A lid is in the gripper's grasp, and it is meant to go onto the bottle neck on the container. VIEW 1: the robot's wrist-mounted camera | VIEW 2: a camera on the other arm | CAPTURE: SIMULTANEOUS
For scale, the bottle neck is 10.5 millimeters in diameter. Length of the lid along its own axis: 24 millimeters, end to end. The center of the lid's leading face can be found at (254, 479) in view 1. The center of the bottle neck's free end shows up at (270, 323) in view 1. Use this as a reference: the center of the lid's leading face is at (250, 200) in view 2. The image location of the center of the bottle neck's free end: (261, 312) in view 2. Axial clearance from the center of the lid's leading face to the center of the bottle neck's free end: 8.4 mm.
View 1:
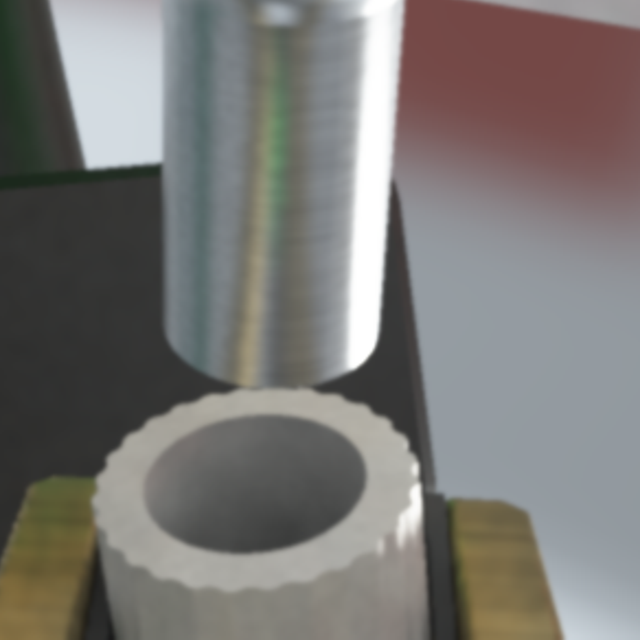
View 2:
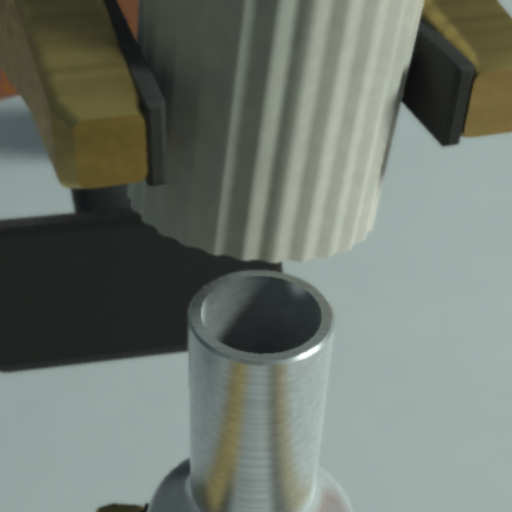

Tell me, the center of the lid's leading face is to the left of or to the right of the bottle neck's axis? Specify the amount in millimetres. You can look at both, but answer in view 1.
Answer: 1 mm left
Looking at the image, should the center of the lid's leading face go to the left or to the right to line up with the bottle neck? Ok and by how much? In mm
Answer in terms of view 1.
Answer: 1 mm right
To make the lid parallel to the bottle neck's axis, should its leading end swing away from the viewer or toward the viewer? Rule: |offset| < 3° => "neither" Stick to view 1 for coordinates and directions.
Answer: Toward
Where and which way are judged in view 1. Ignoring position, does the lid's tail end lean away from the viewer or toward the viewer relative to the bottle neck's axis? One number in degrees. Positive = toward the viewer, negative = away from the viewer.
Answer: 5.3
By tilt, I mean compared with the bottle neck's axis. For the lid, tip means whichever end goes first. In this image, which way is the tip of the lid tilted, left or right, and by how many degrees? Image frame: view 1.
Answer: Left, 7.3 degrees
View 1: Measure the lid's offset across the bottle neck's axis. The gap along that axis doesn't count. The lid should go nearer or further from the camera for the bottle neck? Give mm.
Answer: Further, 2 mm.
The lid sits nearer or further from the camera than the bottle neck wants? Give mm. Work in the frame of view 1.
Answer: Nearer, 2 mm.
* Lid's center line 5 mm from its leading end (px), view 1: (264, 558)
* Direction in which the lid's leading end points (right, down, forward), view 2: [-0.10, 0.84, 0.53]
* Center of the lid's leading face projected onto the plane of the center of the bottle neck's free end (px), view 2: (247, 297)
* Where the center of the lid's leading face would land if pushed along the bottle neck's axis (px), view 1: (258, 346)
